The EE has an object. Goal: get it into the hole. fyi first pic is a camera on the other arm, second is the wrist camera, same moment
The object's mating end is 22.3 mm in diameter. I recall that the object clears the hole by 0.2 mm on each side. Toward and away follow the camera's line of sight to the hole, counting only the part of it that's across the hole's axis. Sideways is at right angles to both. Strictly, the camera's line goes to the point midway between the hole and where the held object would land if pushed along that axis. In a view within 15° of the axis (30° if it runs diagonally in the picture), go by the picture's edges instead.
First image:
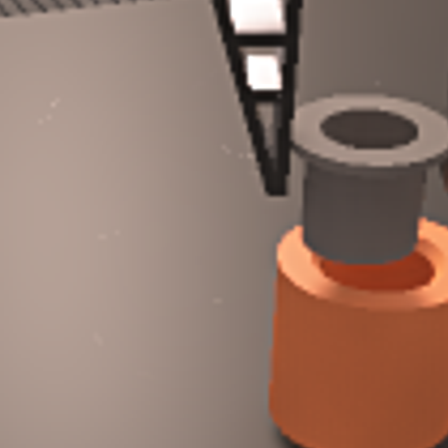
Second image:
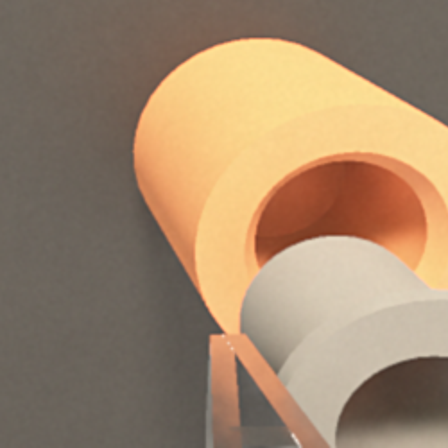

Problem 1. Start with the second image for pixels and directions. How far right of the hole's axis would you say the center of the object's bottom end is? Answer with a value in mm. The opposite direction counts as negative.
-7.8
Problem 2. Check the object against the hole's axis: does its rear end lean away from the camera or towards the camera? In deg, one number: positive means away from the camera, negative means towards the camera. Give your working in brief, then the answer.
Leading end at [329, 317]
20 mm back along its center line: [421, 428]
If it were straight, that would be at [421, 428]
The difference has a component of 0.0 px towards the camera
At about 8.74 px/mm, that's 0.0 / 8.74 = 0.0 mm
Its rear end leans asin(0.0 / 20) = 0° that way
=> 0
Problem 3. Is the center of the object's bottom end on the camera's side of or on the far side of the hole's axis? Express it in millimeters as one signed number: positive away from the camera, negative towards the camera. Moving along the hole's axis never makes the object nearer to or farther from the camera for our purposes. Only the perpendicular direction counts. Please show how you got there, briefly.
The second image: leading end at [329, 317], hole at [347, 246]
The first image: leading end at [358, 236], hole at [378, 258]
Let g be the gap along the axis, d the offset away from the second image's camera, and s the offset to the right in the second image
s ≈ -7.8 mm
In the second image it looks 4.9 mm out along the axis: 0.6 g + 0.8 d + 0.04 s = 4.9
In the first image it looks 3.6 mm out along the axis: 0.89 g - 0.29 d + 0.36 s = 3.6
Solving: g = 7.5 mm, d = 0.9 mm
=> +0.9
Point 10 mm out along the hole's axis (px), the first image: [384, 210]
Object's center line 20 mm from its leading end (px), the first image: [369, 132]
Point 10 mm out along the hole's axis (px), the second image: [388, 286]
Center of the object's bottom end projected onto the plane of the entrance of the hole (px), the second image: [303, 285]
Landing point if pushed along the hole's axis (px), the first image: [354, 272]
